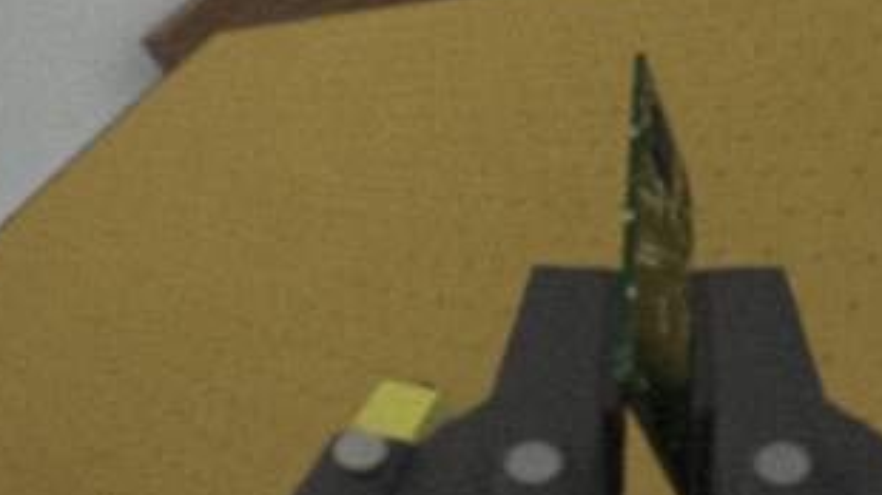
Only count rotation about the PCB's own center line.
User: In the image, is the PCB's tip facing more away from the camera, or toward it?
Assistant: Away
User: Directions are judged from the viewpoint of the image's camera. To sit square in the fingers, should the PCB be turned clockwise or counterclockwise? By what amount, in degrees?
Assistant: Clockwise, 17 degrees
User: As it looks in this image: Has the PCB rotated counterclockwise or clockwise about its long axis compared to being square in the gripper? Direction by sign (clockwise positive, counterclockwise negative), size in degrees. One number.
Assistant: -17
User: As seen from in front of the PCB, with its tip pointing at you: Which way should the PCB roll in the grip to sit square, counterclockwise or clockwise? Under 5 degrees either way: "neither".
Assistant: Counterclockwise
